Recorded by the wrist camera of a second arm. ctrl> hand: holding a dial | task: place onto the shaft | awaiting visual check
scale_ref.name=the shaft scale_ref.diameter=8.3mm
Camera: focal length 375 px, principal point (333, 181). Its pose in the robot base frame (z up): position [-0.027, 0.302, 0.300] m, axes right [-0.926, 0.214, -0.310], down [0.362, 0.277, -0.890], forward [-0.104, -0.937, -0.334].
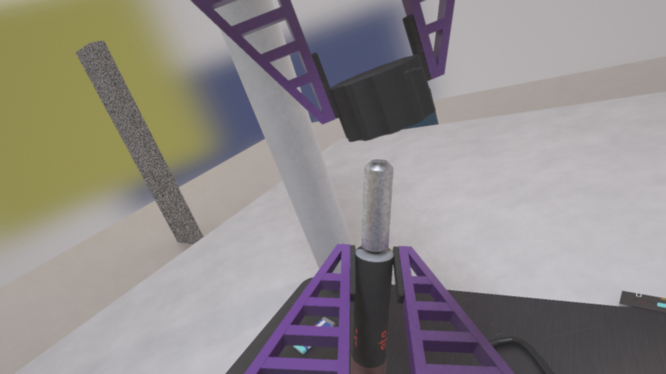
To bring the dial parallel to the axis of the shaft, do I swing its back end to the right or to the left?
Right
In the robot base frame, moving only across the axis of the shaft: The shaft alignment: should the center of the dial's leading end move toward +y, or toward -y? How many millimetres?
2 mm +y
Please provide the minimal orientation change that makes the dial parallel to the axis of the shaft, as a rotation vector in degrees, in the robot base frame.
[-3, -22, -1]
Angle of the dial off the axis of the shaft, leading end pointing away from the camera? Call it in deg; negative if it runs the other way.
5
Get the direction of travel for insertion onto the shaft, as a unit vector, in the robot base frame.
[0.33, 0.00, -0.94]
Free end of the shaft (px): (379, 161)
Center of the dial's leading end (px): (390, 123)
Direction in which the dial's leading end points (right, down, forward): [0.36, 0.89, 0.30]
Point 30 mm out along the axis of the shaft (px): (385, 48)
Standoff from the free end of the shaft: 10 mm
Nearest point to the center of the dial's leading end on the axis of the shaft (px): (381, 124)
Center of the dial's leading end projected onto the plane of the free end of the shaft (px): (387, 158)
